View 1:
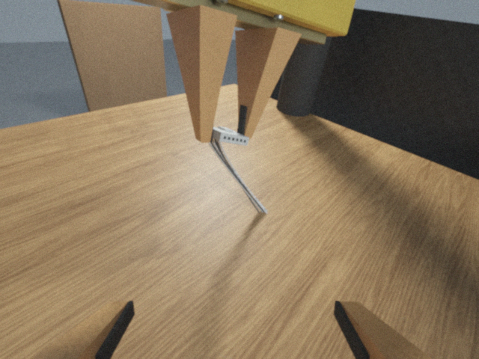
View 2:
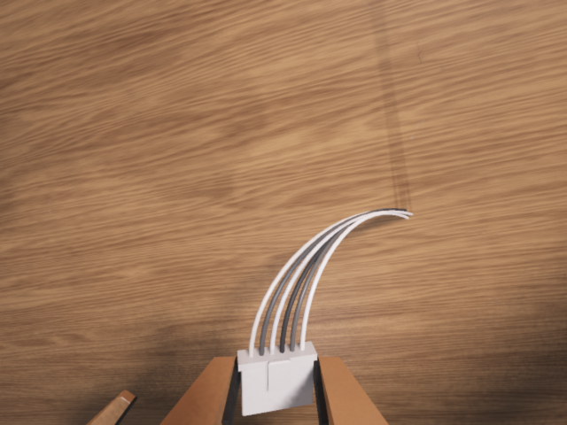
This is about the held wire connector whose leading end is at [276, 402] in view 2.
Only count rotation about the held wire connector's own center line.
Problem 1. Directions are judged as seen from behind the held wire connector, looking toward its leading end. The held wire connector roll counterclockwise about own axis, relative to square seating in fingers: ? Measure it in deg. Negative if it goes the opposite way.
+12

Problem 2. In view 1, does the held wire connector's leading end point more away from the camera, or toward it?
toward

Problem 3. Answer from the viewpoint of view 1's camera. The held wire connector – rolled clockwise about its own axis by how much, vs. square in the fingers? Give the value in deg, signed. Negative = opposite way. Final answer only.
+12
